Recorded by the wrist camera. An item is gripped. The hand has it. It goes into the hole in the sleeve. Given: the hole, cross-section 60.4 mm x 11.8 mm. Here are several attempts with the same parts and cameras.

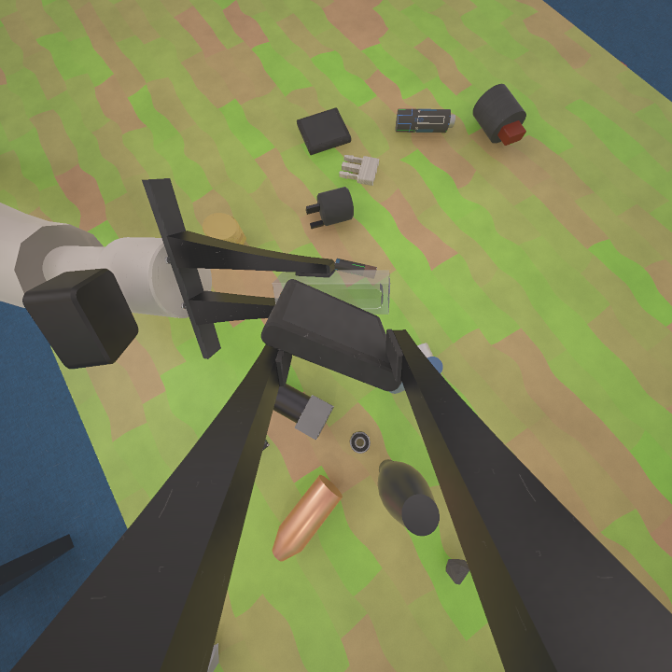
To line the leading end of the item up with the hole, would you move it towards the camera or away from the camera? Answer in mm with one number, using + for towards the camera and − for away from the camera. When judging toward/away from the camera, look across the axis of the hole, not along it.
1
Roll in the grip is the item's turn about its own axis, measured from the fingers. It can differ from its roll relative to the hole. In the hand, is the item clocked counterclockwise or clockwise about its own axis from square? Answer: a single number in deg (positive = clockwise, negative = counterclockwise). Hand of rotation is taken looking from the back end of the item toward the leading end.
28
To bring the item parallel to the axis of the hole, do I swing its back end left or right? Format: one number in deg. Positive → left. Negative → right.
6
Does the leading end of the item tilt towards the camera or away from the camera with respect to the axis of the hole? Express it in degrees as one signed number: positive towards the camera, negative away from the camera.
-7
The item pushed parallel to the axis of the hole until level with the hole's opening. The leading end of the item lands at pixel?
(334, 303)
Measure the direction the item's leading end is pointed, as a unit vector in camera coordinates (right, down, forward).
[-0.01, -0.44, 0.90]

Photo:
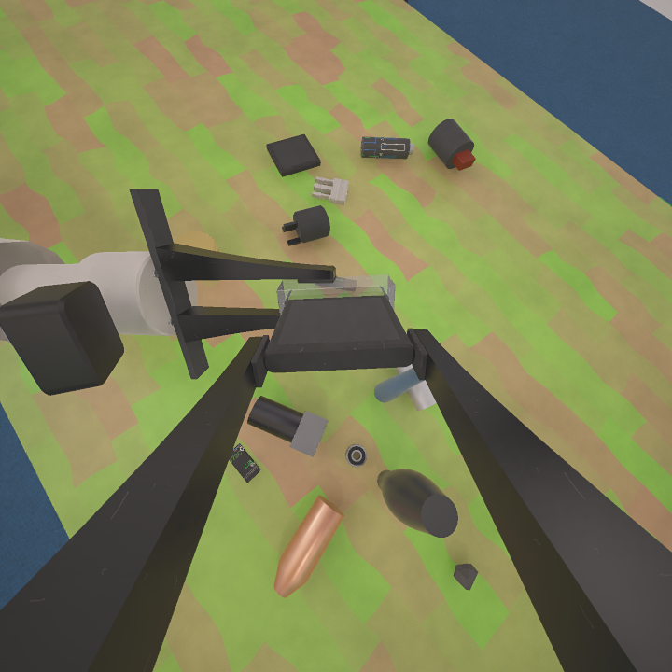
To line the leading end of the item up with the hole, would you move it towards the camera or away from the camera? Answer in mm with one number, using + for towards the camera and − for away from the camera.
0
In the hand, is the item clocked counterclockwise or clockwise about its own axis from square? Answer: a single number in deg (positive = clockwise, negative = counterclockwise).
0
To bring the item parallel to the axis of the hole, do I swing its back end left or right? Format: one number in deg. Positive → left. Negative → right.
0
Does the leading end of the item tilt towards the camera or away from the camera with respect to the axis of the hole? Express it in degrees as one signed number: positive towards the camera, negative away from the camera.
0
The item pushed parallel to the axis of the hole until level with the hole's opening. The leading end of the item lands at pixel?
(336, 303)
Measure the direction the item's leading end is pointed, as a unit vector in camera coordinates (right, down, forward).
[-0.01, -0.44, 0.90]

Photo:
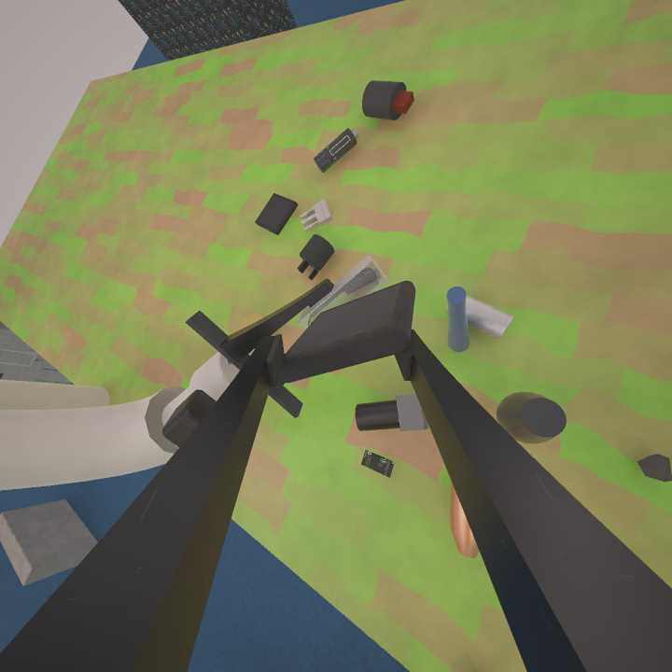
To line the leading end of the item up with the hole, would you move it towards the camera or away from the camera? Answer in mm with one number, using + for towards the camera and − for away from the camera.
-9
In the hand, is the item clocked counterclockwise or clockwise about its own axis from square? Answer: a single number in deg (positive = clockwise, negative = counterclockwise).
-24
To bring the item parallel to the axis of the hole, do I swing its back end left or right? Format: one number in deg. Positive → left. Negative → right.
-15
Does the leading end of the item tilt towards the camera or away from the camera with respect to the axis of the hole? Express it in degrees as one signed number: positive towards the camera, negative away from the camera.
1
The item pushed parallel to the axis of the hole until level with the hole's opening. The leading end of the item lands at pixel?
(360, 288)
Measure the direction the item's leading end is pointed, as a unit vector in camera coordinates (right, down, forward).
[0.28, -0.44, 0.85]
